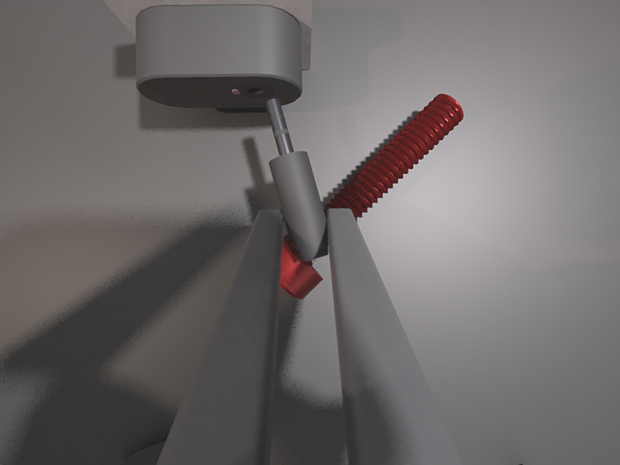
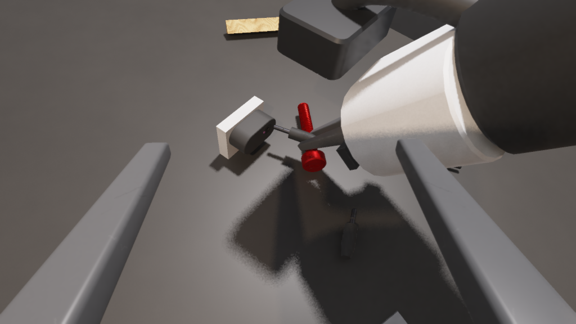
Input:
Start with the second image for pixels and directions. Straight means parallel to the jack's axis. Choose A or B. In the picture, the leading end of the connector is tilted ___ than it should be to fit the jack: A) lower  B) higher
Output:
A
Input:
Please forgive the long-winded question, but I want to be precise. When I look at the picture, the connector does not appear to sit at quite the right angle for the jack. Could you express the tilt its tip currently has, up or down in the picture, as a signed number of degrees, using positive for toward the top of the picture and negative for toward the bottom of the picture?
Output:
-12°
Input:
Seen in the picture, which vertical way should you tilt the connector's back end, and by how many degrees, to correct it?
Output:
Down, 12°
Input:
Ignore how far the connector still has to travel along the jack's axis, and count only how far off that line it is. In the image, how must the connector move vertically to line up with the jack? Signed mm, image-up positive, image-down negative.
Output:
-3.9 mm
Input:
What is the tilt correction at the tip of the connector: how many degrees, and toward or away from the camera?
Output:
8° away from the camera
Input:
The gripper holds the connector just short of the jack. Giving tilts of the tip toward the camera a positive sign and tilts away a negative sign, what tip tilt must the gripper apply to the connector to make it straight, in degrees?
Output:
-8°
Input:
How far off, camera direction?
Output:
1.1 mm too far from the camera.
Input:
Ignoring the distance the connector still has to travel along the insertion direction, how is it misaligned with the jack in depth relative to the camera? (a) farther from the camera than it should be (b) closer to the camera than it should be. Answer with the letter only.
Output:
a
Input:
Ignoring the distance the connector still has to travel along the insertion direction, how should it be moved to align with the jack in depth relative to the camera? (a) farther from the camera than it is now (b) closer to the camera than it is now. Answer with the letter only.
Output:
b
